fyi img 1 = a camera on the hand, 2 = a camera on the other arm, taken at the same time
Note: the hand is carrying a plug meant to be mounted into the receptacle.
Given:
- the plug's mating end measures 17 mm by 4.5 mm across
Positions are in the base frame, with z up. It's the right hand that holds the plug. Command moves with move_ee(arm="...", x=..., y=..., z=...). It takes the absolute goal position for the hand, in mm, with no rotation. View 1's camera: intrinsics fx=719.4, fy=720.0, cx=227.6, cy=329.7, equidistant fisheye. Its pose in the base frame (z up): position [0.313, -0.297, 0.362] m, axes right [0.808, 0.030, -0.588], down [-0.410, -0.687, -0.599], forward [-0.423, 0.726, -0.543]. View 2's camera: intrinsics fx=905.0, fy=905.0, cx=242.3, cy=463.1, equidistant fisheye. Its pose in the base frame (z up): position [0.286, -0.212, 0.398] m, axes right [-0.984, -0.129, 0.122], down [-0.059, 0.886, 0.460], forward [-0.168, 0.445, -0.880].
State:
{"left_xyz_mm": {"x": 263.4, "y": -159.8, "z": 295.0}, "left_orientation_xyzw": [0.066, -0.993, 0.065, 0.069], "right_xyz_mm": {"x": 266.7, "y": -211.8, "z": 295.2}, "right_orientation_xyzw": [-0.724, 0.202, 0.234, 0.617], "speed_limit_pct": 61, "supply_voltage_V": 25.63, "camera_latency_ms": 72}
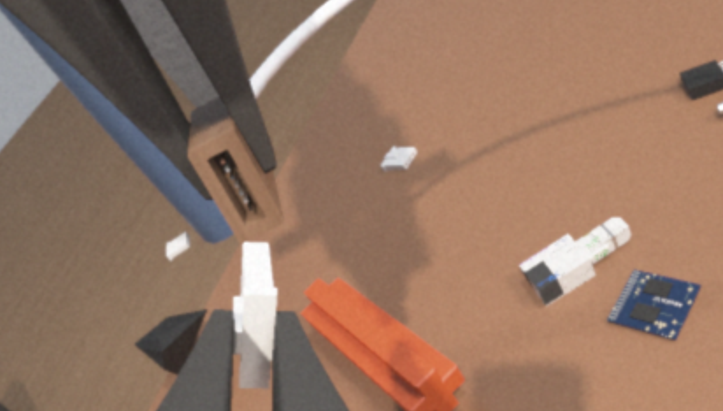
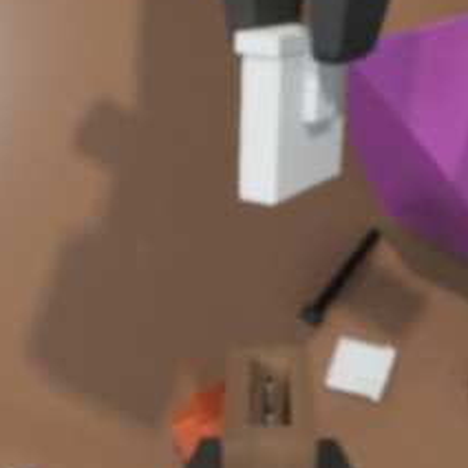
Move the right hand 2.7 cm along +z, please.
move_ee(arm="right", x=266.7, y=-211.8, z=322.2)
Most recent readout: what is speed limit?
61%
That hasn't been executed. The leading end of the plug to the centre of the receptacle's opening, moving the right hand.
move_ee(arm="right", x=267.1, y=-188.3, z=301.7)
